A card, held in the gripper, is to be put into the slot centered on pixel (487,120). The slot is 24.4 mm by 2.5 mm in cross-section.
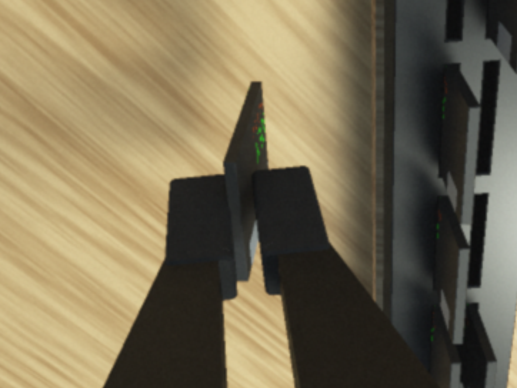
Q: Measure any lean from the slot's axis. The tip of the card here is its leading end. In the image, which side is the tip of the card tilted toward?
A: Right

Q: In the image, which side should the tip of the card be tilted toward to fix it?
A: Left
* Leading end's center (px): (261, 136)
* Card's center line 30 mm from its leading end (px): (237, 219)
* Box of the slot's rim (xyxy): [476, 61, 498, 174]
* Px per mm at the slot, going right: 5.2
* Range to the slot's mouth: 16.3 cm
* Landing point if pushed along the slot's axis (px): (261, 133)
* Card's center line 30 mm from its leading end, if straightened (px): (260, 214)
